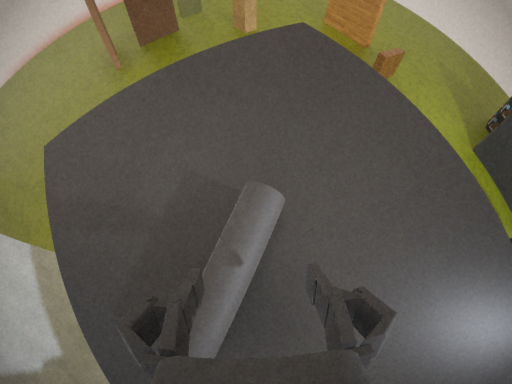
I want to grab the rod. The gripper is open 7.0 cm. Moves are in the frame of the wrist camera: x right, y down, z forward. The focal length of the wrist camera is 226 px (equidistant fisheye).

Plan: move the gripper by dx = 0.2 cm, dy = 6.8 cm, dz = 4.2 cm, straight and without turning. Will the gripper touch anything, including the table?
Yes.

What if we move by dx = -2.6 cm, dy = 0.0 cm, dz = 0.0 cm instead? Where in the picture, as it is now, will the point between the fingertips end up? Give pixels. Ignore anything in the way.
(215, 278)

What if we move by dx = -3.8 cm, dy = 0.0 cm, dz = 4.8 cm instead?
(212, 258)

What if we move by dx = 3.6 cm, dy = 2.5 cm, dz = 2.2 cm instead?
(300, 296)

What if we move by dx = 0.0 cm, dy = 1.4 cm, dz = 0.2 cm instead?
(254, 296)

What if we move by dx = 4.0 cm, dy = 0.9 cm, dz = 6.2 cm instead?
(297, 262)

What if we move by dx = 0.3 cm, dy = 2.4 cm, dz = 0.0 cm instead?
(259, 310)

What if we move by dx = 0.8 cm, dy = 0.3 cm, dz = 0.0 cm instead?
(266, 283)

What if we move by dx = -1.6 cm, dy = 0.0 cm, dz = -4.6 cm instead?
(221, 313)
